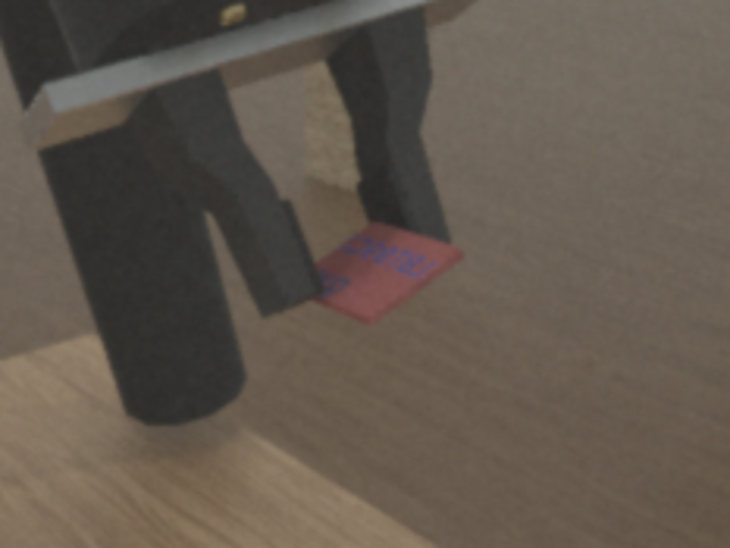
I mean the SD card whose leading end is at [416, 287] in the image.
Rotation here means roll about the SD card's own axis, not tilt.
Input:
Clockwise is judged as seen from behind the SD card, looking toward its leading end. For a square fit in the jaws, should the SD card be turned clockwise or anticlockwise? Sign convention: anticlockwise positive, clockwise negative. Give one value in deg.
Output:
16
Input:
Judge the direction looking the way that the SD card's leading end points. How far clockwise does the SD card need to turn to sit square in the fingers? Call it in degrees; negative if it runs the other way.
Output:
-16
